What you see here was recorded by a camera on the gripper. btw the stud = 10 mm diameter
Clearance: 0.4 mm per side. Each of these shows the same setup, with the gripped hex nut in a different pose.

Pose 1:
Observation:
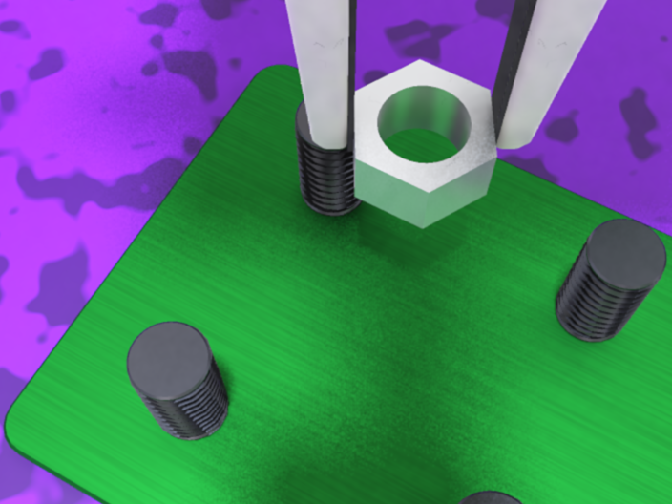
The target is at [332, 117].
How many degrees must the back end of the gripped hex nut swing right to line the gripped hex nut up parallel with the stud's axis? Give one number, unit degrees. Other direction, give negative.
0
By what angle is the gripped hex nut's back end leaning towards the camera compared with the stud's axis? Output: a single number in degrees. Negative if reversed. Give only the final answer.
0
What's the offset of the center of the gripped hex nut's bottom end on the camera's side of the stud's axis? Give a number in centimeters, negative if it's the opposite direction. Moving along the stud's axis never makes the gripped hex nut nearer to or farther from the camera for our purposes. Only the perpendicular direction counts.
0.74

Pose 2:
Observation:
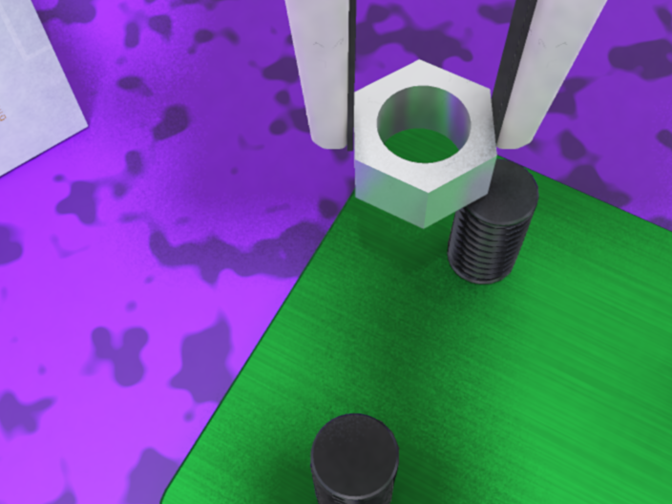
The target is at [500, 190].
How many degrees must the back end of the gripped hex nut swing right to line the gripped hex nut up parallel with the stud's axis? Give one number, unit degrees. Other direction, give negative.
1
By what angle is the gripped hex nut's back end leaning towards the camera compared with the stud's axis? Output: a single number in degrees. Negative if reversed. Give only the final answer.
0
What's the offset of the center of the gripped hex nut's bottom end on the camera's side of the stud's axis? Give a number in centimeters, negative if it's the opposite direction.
-0.04

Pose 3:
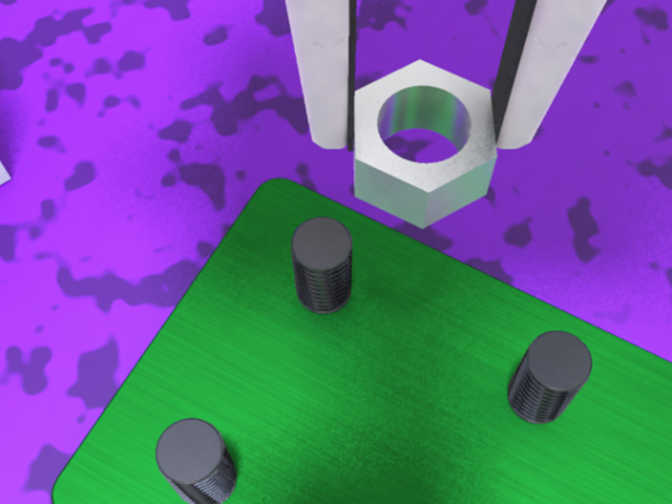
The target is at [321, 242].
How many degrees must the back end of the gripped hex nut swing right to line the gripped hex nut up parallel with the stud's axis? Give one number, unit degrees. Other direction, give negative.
0
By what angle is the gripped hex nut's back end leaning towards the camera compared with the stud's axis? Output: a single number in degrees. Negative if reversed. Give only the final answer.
0
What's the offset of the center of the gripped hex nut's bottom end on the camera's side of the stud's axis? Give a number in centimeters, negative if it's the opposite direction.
0.42
